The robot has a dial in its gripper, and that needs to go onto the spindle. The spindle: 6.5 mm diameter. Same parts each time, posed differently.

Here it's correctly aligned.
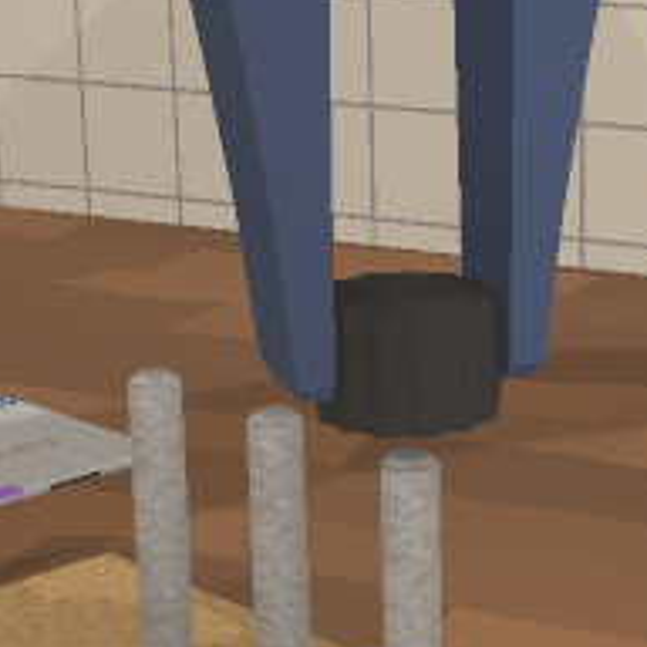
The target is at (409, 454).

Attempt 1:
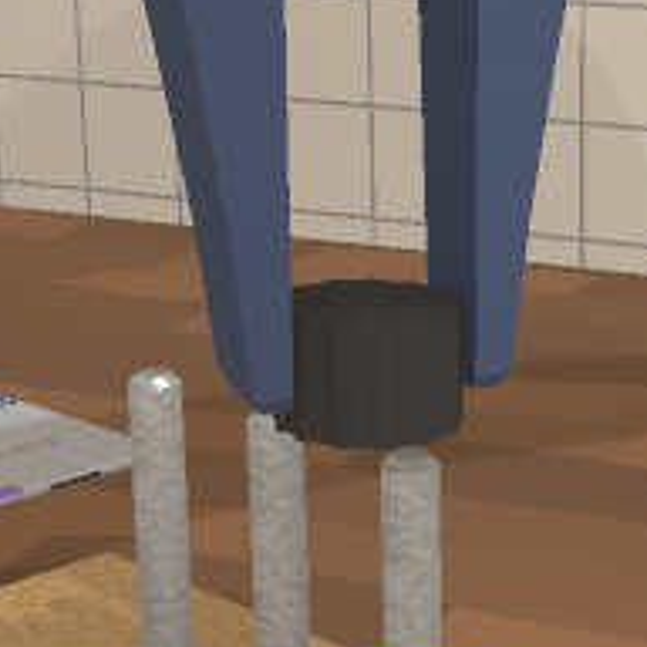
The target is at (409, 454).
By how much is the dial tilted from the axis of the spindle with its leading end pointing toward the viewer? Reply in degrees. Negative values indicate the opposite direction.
1
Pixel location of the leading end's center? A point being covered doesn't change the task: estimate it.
(368, 422)
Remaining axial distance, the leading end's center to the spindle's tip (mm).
6.1 mm

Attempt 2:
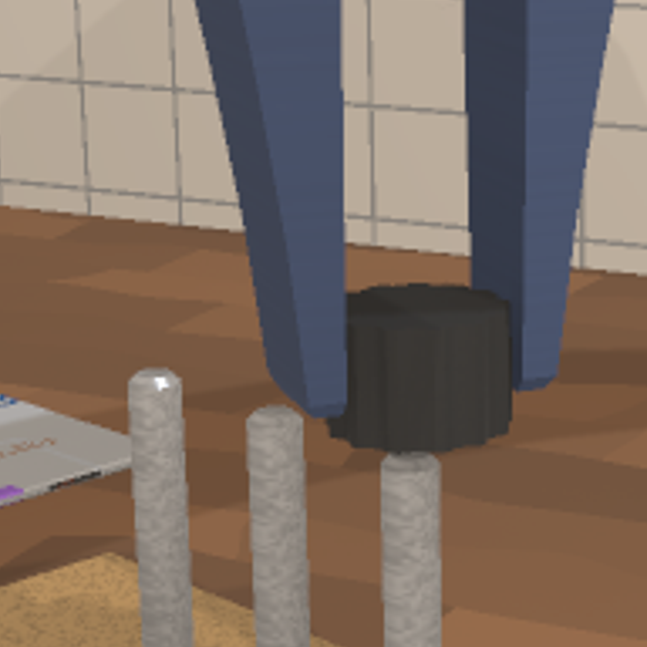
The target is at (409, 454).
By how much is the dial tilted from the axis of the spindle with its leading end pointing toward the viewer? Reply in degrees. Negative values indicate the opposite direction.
0
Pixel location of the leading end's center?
(419, 424)
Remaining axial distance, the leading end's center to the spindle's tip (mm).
4.5 mm

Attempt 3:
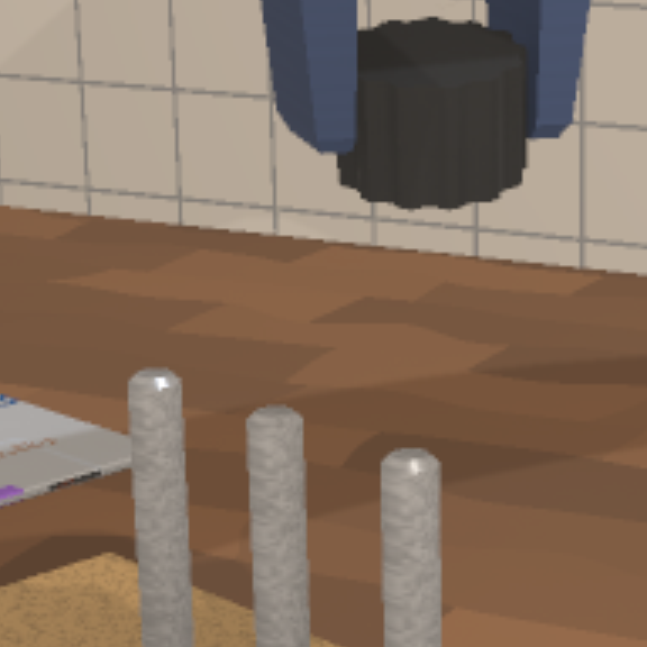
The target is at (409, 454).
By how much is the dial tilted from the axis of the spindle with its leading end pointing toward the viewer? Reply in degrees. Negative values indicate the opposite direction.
-13
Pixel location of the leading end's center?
(431, 170)
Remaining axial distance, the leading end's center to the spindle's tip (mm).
32.2 mm

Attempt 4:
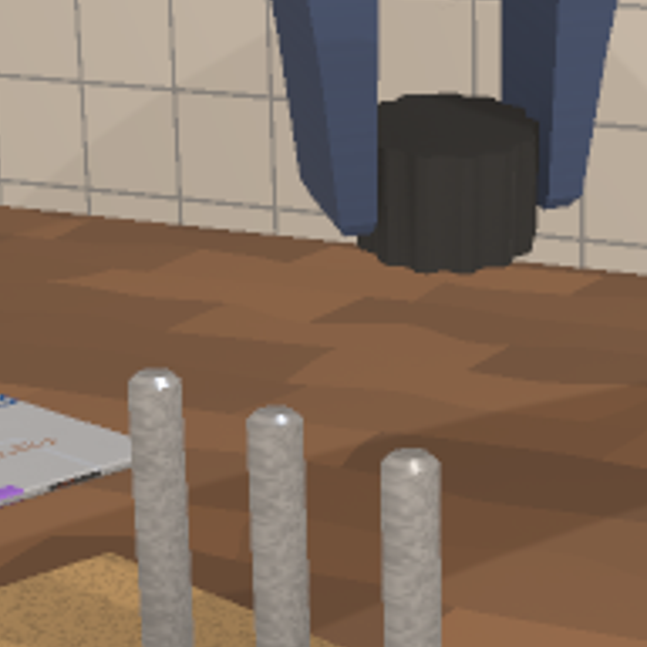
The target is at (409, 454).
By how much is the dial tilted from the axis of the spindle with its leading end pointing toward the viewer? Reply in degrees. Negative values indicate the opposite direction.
-11
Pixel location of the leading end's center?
(446, 236)
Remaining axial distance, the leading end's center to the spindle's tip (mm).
22.9 mm

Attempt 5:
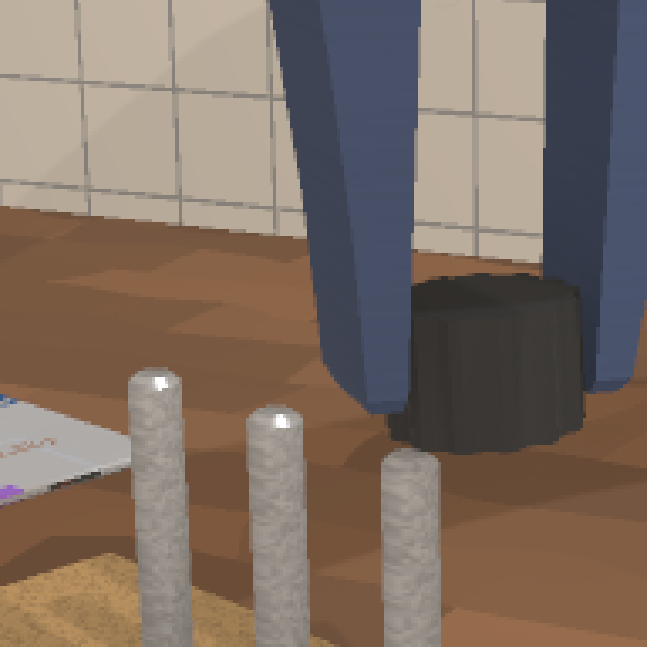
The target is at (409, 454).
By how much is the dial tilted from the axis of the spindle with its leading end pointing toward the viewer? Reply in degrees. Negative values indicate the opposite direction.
1
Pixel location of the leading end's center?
(486, 424)
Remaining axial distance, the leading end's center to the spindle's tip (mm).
9.7 mm

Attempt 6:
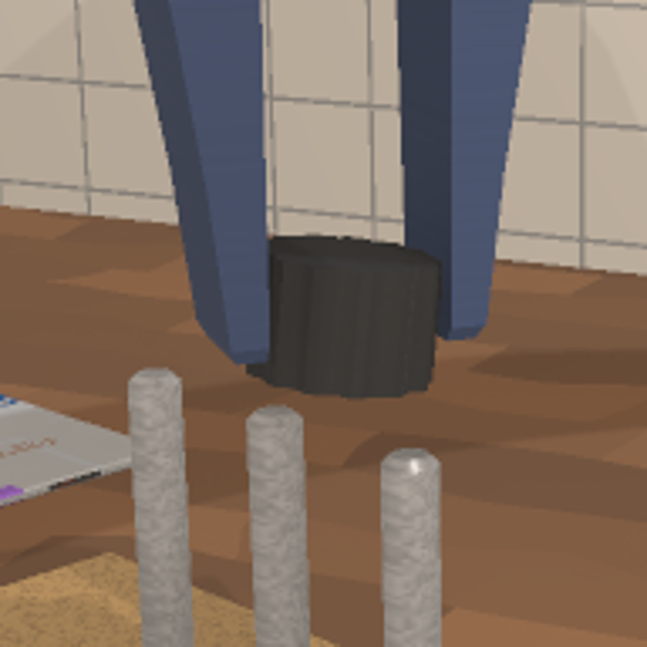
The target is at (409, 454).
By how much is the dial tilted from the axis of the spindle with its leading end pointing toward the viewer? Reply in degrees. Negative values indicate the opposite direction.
3
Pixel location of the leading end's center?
(338, 374)
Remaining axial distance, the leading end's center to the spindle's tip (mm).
10.1 mm

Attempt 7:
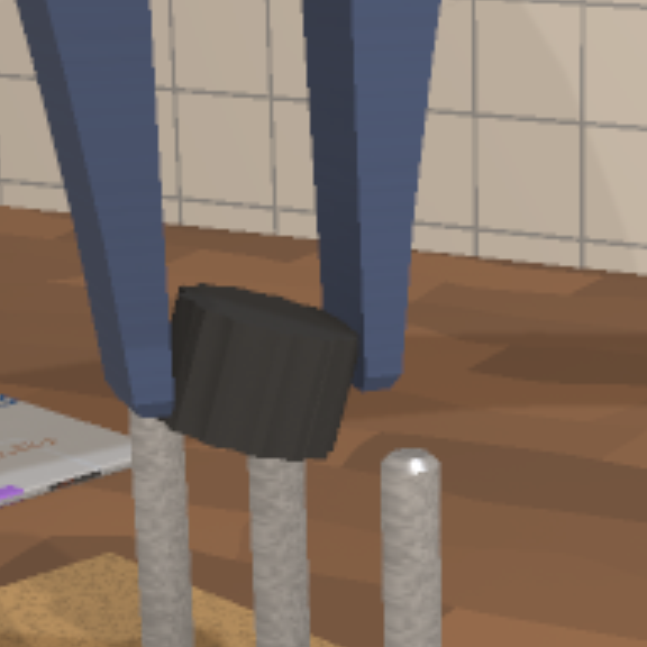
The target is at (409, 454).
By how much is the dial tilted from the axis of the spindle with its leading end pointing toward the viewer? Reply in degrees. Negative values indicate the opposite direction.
4
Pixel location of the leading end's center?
(241, 430)
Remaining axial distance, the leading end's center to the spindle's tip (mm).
4.3 mm
